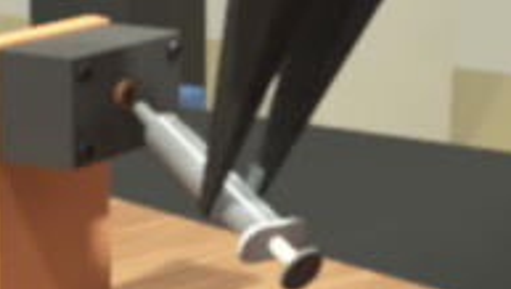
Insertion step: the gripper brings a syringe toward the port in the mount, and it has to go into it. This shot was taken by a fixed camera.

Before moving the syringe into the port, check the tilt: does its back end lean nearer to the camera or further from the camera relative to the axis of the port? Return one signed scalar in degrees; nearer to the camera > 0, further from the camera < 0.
13
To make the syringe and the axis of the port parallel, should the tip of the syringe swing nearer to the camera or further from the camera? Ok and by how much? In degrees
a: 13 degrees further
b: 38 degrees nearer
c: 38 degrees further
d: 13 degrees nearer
d
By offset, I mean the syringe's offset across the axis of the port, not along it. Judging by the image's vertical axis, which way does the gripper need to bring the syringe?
Up
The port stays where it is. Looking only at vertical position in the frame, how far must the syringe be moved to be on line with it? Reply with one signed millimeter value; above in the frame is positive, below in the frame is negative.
+3 mm
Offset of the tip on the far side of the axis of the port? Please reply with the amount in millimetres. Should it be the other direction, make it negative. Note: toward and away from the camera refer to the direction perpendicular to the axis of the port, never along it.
-1
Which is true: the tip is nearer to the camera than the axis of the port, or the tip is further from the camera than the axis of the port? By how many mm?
1 mm nearer
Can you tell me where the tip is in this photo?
(139, 108)
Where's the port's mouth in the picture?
(129, 96)
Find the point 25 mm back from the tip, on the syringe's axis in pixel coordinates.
(182, 151)
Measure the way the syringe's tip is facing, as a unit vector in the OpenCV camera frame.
[-0.57, -0.60, 0.56]
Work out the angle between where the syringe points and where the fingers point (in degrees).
90
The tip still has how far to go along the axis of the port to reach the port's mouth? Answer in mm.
5 mm
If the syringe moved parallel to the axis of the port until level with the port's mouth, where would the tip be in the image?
(126, 106)
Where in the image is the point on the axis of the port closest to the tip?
(142, 98)
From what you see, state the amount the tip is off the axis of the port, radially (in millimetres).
4
